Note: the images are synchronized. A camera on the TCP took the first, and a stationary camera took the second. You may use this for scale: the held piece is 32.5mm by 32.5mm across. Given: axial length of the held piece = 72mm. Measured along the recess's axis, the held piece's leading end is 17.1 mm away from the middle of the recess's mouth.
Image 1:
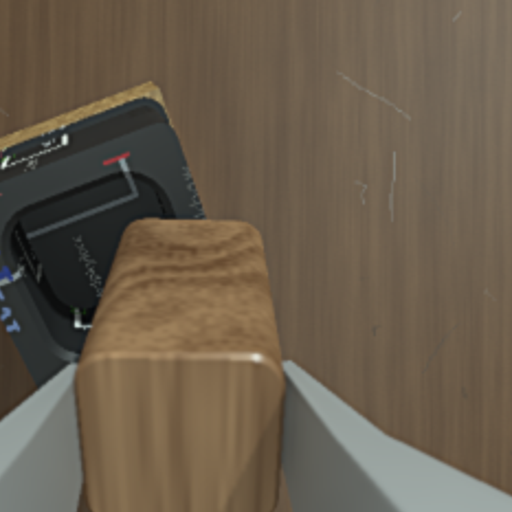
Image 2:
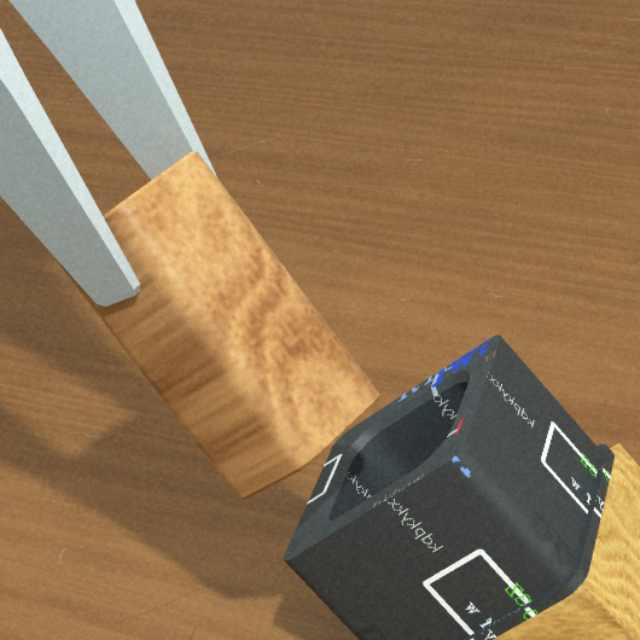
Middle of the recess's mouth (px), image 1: (105, 272)
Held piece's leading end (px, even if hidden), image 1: (192, 286)
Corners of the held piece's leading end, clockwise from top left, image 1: (124, 220), (260, 223), (255, 347), (130, 345)
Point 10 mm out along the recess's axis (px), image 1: (106, 284)
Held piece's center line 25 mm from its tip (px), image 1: (189, 328)
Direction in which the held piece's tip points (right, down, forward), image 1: [-0.03, -0.51, 0.86]
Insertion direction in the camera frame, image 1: [-0.20, -0.46, 0.87]
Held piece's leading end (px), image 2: (311, 448)
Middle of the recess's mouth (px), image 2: (394, 445)
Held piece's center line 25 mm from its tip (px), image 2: (247, 364)
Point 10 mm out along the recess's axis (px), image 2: (367, 415)
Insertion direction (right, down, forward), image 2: [0.64, 0.72, 0.27]
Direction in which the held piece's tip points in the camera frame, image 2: [0.59, 0.80, 0.12]
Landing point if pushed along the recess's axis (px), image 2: (358, 499)
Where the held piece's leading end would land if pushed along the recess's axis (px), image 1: (183, 266)

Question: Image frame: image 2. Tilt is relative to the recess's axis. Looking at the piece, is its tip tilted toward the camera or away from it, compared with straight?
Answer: toward

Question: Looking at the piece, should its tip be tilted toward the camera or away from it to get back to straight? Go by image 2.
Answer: away

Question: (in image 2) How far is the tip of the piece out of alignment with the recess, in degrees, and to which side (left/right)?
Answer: 5 degrees, left

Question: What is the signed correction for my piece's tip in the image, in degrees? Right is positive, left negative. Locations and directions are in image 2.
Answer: 5°

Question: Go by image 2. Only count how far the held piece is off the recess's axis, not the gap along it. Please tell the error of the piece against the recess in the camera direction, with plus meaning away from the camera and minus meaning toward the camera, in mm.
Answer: -13 mm

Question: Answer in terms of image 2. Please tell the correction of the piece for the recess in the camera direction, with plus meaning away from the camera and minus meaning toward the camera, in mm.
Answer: +13 mm

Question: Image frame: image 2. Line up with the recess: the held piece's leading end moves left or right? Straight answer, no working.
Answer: Right

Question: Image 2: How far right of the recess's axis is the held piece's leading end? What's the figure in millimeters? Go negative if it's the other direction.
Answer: -15

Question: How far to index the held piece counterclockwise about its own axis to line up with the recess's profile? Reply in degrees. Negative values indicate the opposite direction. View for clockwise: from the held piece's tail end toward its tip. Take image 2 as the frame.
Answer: +20
